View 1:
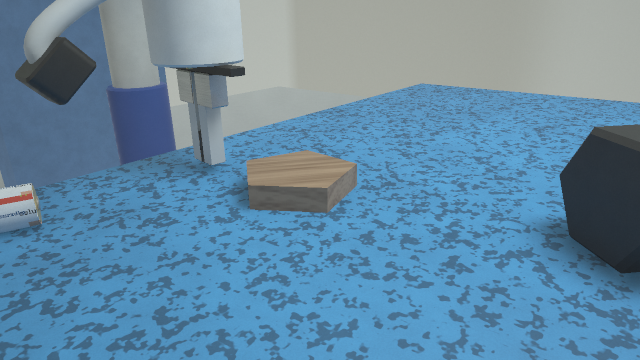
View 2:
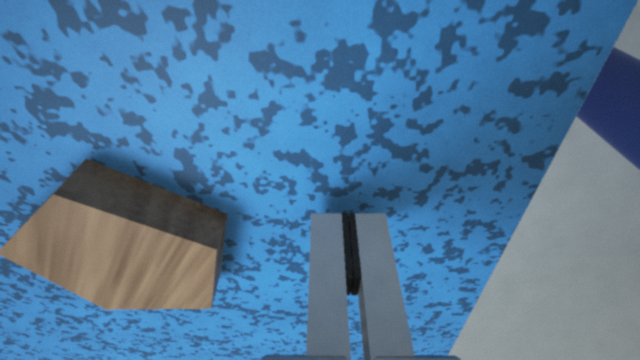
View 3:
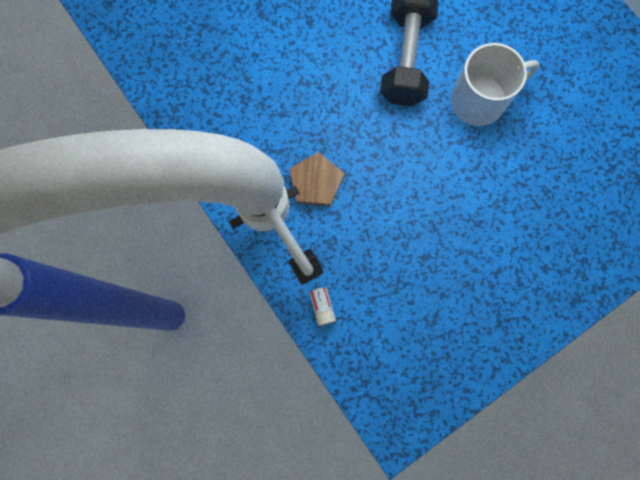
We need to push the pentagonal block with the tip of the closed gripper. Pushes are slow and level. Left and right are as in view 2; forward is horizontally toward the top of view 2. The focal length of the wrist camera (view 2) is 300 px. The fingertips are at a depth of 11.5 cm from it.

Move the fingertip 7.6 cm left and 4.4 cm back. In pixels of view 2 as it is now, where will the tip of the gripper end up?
(184, 279)

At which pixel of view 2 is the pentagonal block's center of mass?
(132, 252)

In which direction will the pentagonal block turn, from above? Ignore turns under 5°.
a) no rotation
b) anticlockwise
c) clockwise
c

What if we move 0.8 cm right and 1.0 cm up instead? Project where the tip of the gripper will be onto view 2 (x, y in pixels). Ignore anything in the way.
(372, 245)

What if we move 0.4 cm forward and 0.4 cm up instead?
(348, 224)

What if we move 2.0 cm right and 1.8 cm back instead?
(392, 249)
